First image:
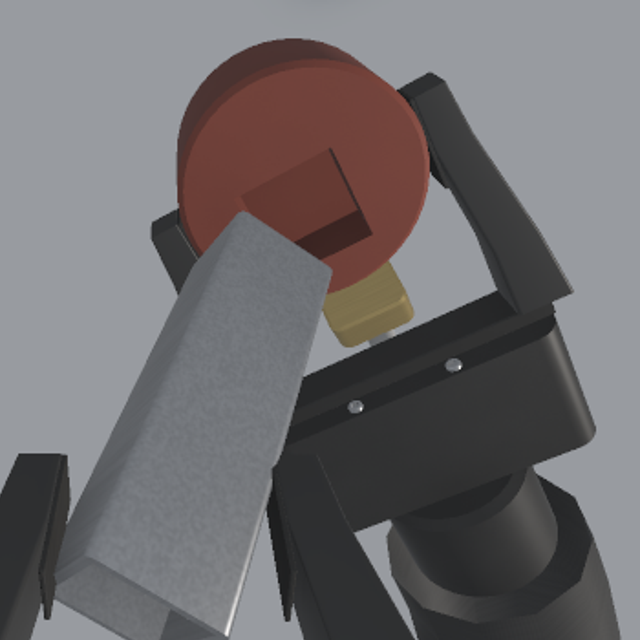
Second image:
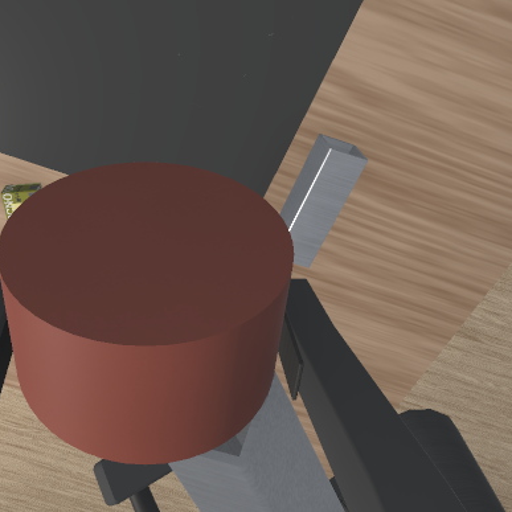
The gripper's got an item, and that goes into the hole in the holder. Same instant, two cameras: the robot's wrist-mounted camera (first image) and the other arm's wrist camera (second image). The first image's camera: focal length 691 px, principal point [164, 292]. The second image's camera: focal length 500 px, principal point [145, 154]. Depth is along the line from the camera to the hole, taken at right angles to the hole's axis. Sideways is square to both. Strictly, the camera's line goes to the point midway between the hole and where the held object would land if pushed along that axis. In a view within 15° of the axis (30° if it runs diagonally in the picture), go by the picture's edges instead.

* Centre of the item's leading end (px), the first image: [258, 270]
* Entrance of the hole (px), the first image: [304, 217]
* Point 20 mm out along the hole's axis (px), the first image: [316, 245]
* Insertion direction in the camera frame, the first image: [0.02, -0.47, 0.88]
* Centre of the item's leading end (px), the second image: [214, 405]
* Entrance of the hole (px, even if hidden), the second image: [156, 362]
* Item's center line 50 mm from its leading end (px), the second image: [273, 506]
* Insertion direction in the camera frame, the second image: [0.00, -0.89, -0.46]
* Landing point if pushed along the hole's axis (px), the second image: [218, 363]
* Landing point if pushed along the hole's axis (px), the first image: [252, 244]
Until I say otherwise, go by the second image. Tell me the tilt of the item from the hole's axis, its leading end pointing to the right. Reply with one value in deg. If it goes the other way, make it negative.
-26
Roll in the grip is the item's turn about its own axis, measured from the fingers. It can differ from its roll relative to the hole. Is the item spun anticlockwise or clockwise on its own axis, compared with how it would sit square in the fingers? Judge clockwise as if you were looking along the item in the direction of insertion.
Clockwise
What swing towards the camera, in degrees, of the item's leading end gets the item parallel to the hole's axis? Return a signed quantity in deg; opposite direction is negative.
+2
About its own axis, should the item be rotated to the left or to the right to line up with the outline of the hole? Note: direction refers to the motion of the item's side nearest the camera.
Right
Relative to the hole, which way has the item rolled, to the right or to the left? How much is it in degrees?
Left, 29°
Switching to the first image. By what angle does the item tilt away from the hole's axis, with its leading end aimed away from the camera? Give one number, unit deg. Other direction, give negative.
-9
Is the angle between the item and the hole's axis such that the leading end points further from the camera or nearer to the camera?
Nearer
